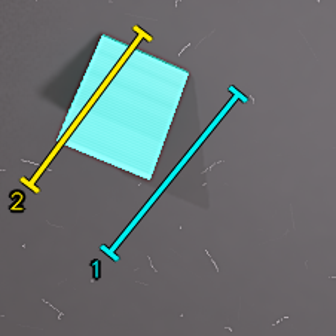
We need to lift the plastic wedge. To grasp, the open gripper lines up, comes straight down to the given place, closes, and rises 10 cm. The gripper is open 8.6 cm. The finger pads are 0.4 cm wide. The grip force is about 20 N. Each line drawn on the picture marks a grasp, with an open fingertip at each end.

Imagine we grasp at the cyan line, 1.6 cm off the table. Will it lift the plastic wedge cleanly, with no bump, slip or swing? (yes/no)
no
